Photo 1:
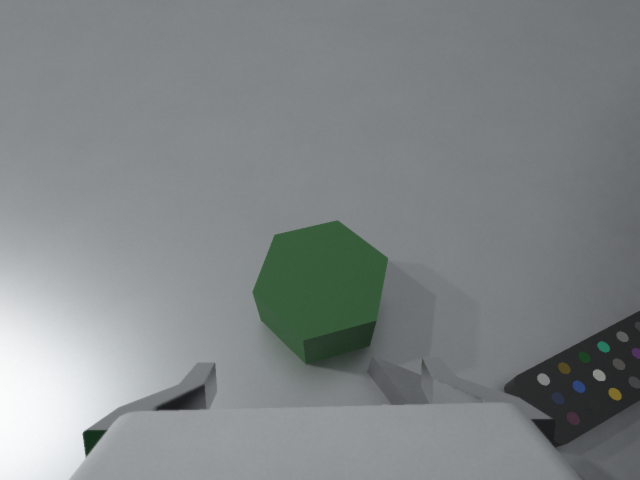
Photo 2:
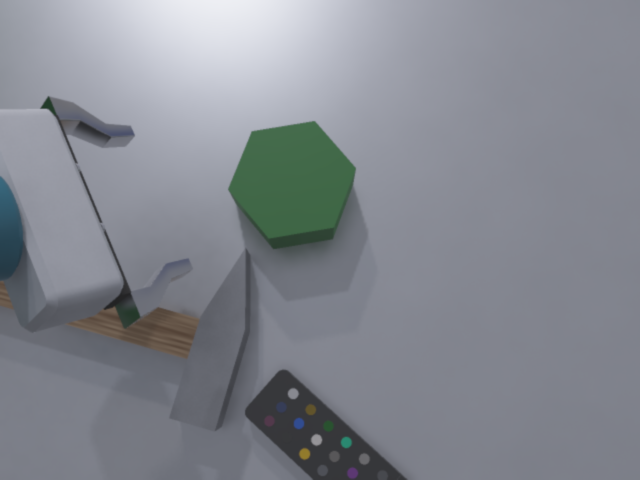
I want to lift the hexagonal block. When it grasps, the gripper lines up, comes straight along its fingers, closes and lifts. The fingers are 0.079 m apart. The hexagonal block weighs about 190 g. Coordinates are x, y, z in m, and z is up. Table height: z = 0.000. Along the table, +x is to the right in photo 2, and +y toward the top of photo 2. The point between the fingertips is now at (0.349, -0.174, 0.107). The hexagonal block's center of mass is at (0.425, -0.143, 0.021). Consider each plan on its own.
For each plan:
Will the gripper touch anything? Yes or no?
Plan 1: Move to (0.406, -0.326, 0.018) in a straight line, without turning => Yes
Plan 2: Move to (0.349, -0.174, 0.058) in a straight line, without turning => No
